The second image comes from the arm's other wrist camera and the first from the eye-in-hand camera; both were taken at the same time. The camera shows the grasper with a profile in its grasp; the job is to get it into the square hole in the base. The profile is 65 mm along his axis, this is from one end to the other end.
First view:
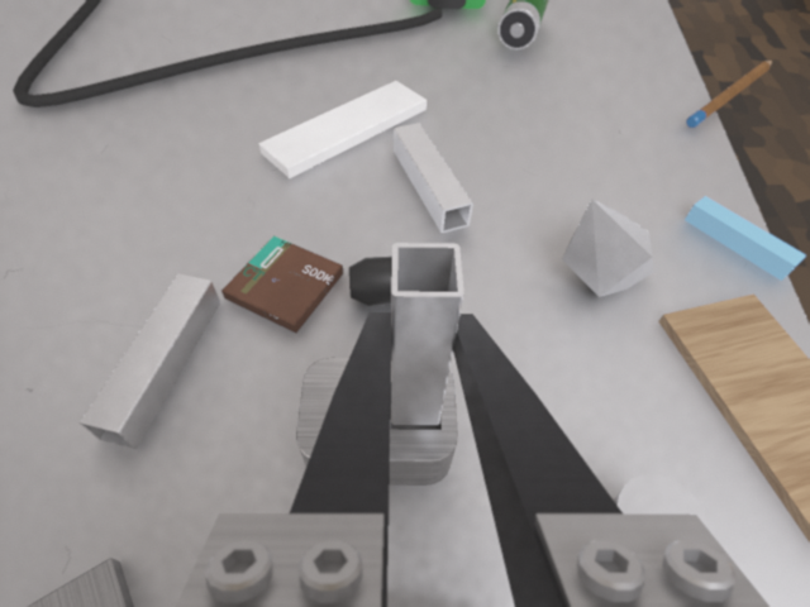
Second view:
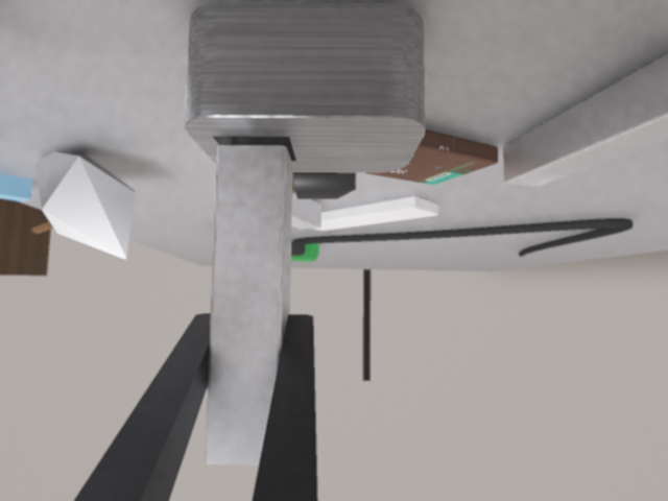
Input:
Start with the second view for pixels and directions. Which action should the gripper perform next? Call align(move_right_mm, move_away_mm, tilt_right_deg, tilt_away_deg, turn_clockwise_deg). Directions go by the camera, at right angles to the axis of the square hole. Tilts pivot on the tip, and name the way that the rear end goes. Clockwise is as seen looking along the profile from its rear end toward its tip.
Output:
align(0.0, -0.2, 0, 0, 0)
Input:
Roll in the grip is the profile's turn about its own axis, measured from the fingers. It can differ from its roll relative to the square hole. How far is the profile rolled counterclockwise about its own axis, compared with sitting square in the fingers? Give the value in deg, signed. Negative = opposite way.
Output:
0
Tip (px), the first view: [415, 402]
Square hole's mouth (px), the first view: [414, 405]
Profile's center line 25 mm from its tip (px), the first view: [418, 362]
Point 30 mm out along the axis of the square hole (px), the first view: [419, 357]
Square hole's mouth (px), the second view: [258, 149]
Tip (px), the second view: [257, 157]
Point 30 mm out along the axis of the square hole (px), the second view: [253, 279]
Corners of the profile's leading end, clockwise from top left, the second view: [215, 145], [285, 145], [293, 167], [233, 166]
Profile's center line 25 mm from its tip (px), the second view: [254, 264]
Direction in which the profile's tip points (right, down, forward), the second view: [0.01, -0.99, 0.11]
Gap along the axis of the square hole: 1.7 mm
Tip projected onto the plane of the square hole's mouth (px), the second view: [257, 150]
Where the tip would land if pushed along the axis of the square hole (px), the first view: [415, 404]
